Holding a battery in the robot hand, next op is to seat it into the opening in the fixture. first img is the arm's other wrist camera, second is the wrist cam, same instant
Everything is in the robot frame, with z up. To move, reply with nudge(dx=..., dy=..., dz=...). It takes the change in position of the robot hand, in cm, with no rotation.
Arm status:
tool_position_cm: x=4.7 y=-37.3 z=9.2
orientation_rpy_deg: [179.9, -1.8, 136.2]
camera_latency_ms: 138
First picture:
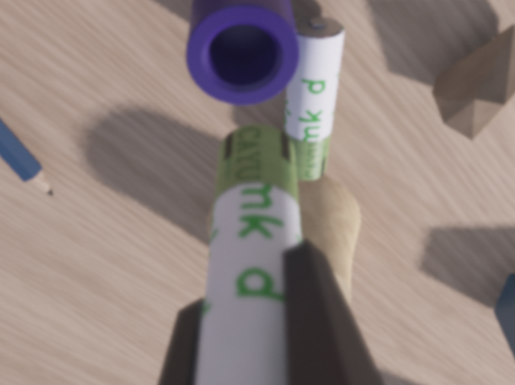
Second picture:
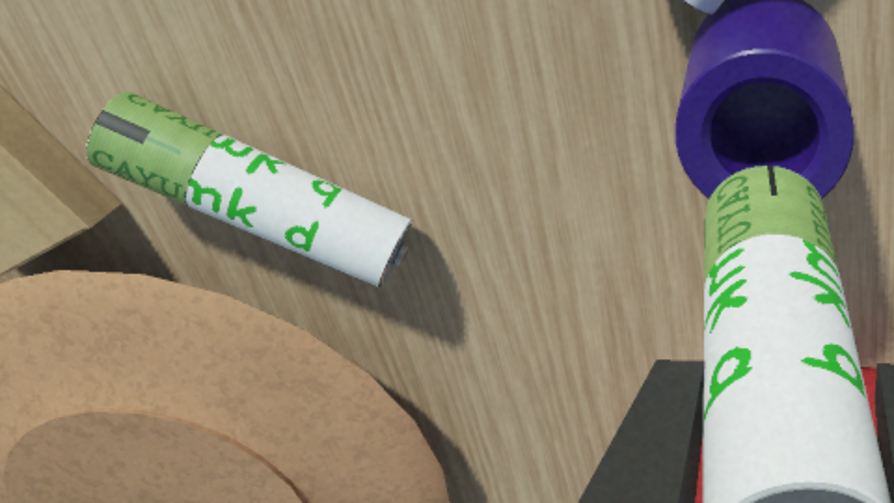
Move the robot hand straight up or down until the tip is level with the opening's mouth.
nudge(dx=0.0, dy=0.0, dz=-3.2)
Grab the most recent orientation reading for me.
[179.9, -1.8, 136.2]
